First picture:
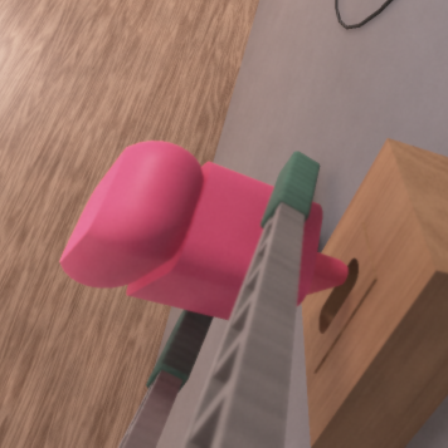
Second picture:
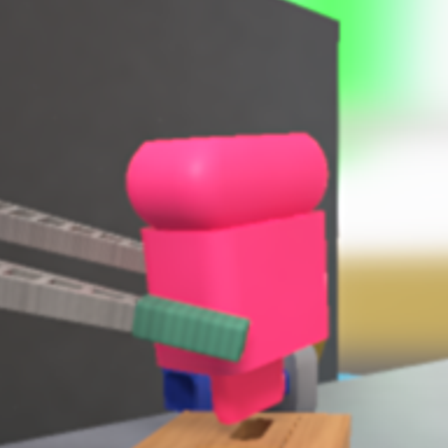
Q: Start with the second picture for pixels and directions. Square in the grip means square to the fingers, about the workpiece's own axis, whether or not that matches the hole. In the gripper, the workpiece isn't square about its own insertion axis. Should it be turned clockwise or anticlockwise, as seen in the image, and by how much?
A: anticlockwise, 31°
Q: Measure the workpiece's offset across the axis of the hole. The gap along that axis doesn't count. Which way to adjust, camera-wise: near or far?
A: Far.
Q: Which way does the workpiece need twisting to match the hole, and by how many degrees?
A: Counterclockwise, 28°
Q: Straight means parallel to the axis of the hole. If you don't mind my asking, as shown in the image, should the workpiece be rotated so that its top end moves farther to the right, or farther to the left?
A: Its top end should move 3° farther to the right.
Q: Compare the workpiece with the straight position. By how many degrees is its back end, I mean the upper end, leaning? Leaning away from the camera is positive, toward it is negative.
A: -9°
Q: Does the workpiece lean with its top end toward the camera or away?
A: toward
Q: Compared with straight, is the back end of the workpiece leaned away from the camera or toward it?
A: Toward the camera
